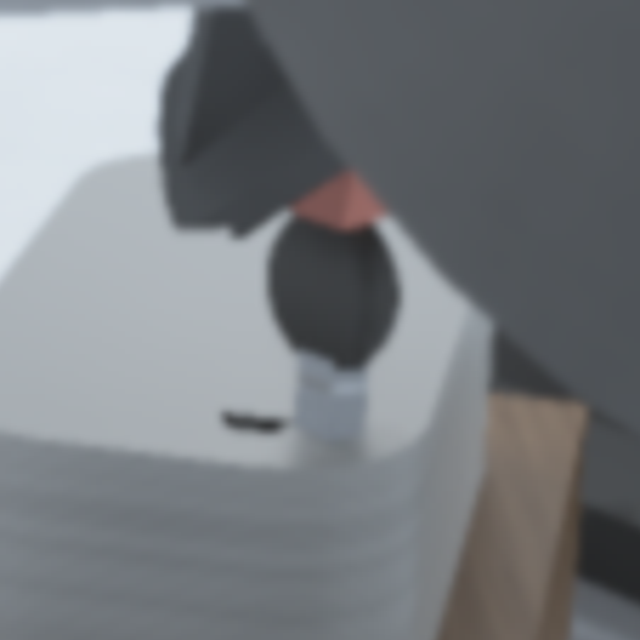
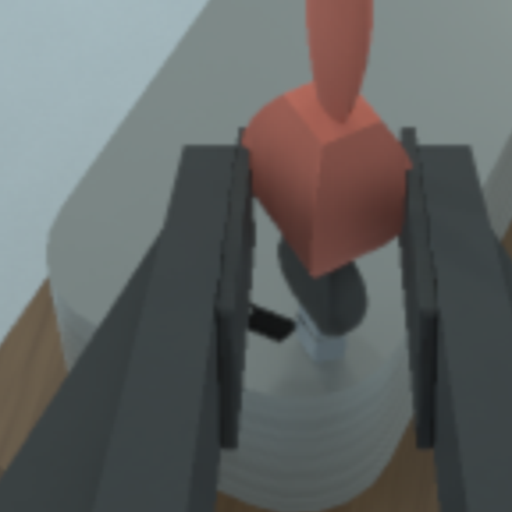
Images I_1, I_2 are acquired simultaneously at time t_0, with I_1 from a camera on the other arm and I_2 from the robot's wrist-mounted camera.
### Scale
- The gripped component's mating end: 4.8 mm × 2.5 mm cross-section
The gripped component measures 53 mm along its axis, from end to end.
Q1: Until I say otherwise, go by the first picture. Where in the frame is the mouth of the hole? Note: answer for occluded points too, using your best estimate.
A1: (254, 423)
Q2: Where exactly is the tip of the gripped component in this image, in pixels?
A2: (324, 429)
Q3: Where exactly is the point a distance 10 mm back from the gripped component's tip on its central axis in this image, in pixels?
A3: (332, 282)
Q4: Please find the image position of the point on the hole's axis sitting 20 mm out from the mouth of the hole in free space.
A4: (265, 132)
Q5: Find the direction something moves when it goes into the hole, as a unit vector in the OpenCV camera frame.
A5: [0.00, 0.96, 0.27]
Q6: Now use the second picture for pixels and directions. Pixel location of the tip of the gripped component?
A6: (318, 344)
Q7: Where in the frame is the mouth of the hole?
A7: (270, 325)
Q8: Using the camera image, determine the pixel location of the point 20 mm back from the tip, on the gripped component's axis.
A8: (326, 198)
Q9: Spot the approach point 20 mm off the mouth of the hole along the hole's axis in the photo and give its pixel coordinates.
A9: (268, 187)
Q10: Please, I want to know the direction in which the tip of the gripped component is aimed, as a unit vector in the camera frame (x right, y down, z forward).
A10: [-0.04, 0.64, 0.77]
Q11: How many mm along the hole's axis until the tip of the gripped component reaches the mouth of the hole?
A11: 0.2 mm
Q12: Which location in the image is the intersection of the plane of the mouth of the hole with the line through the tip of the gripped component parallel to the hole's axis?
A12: (318, 346)
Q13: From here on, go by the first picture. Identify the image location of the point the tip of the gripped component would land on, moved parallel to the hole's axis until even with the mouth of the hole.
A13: (324, 433)
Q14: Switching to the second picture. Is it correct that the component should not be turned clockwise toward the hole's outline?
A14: Yes
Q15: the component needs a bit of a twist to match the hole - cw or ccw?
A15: ccw
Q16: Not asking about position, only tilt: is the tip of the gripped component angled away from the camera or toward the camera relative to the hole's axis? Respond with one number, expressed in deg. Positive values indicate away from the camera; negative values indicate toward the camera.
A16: -2
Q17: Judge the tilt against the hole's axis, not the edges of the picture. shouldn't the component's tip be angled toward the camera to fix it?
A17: no
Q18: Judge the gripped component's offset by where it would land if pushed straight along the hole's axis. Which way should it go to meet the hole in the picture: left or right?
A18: Left
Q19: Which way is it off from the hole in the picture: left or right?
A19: Right
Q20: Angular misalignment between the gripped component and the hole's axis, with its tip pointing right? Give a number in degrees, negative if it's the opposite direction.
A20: -1
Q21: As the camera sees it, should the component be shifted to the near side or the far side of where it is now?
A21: the far side
